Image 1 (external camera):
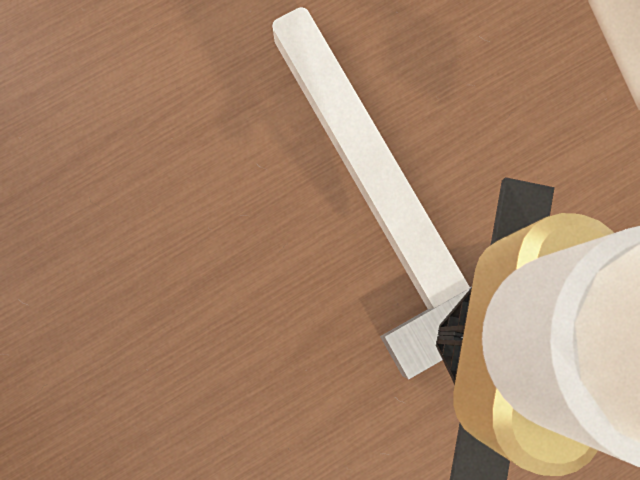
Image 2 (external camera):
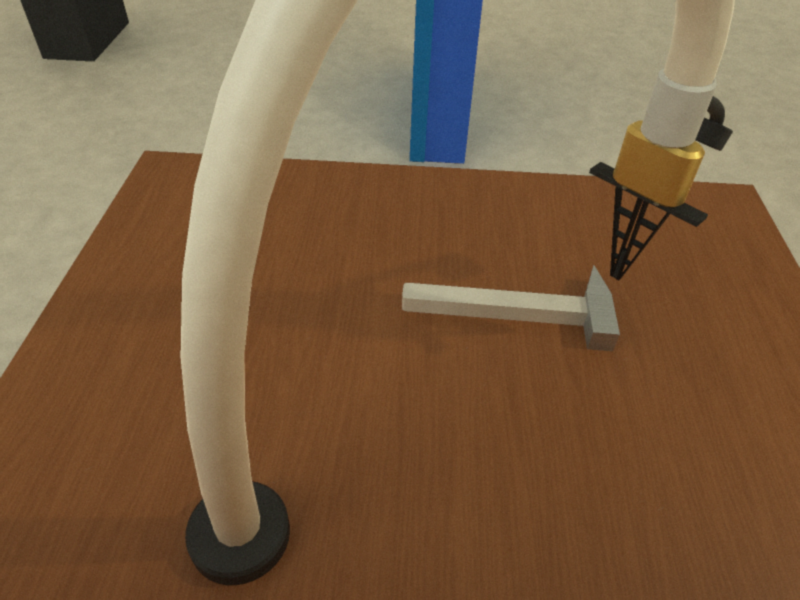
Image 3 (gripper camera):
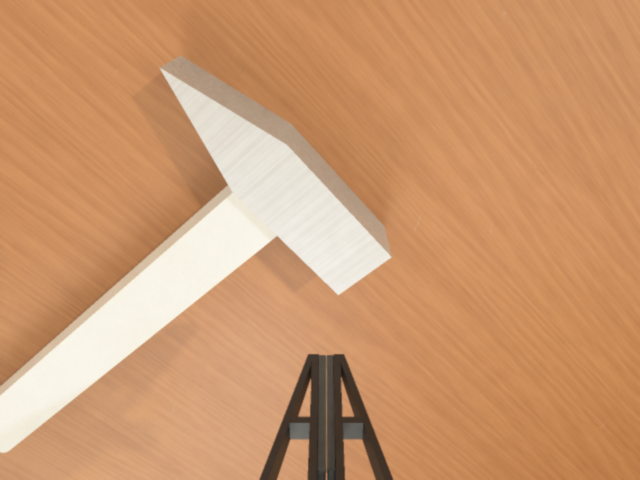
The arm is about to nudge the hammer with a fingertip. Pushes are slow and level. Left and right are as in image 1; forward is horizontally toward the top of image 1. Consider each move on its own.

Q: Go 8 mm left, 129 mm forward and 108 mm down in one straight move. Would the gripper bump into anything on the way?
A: Yes

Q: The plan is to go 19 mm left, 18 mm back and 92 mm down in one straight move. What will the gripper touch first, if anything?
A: The hammer

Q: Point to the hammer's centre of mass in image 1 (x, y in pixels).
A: (445, 302)

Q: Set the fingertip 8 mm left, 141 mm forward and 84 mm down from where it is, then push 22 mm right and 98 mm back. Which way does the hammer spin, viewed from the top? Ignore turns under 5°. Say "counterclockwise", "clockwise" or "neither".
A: counterclockwise

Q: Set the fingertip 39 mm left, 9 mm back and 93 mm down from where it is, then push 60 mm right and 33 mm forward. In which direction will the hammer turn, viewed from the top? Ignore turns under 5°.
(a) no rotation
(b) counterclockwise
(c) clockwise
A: a

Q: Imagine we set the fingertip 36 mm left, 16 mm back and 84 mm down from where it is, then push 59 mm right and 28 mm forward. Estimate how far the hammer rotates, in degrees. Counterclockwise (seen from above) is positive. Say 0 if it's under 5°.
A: 10
